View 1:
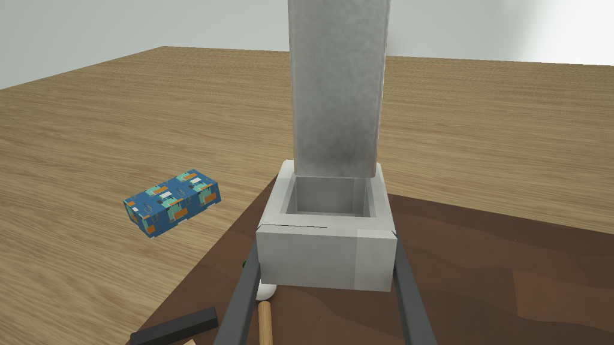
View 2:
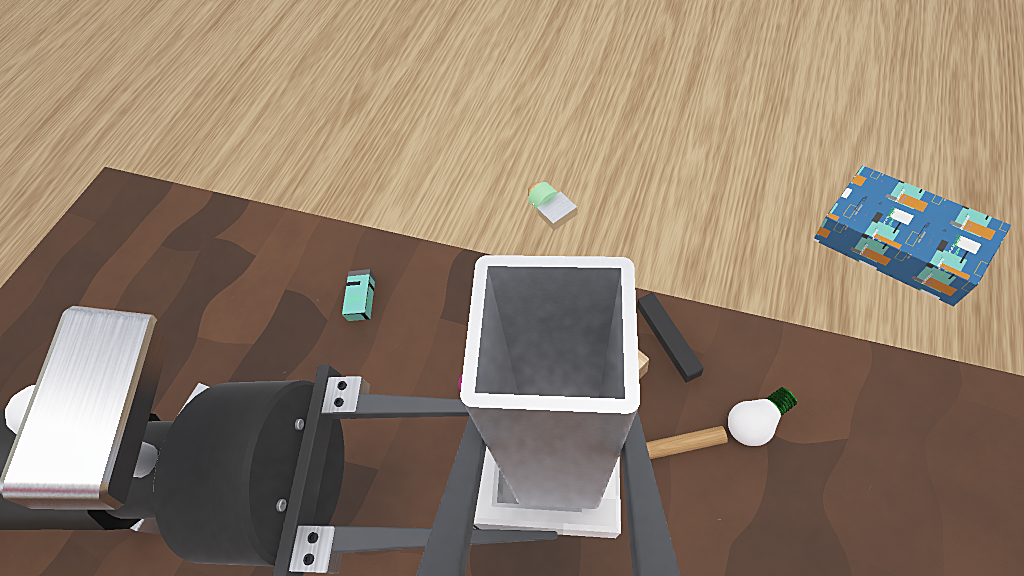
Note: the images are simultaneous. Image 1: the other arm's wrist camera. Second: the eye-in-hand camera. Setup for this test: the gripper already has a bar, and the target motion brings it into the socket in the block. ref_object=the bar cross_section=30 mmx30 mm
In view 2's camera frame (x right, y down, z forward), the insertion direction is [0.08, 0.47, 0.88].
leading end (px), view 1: (335, 159)
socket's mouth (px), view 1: (329, 191)
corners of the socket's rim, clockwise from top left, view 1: (296, 173), (365, 175), (370, 214), (285, 210)
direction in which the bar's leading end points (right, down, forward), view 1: [0.02, 0.89, 0.46]
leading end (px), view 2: (558, 463)
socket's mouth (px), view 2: (538, 462)
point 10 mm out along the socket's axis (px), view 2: (537, 457)
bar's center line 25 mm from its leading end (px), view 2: (557, 448)
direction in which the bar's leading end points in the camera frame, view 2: [0.09, 0.47, 0.88]
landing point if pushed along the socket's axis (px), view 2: (558, 469)
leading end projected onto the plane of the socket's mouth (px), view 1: (334, 182)
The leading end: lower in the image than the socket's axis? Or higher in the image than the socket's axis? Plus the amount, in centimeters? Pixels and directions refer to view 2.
0.2 cm lower
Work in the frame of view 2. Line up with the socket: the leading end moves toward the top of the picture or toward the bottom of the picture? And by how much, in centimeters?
0.2 cm up
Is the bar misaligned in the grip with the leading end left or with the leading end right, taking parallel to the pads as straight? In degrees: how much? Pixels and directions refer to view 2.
1 degree right
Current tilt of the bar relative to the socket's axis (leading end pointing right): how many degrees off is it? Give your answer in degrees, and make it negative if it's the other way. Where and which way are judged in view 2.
1
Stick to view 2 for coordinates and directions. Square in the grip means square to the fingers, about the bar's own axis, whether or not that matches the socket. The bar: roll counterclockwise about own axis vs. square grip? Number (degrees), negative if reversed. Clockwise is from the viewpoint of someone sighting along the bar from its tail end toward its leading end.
0
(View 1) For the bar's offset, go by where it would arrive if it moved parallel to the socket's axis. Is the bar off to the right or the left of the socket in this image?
The right
